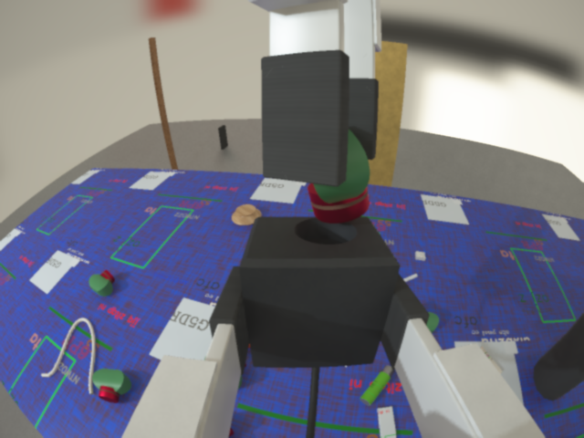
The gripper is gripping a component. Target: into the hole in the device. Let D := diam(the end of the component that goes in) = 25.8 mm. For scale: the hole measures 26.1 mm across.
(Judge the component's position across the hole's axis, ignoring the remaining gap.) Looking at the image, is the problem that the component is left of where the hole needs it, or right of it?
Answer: It's right of it.
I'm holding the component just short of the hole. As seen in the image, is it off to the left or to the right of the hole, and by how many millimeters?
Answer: To the right, 6.5 mm
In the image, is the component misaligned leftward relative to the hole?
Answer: No
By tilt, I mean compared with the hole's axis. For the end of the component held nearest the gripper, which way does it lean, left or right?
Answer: left
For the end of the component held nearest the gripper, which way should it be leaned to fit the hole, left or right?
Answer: right
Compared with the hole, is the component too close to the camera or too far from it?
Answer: Too far
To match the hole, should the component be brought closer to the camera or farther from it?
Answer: Closer
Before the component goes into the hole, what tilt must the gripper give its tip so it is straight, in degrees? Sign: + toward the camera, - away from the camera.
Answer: +6°
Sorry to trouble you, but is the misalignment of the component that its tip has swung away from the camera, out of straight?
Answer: Yes
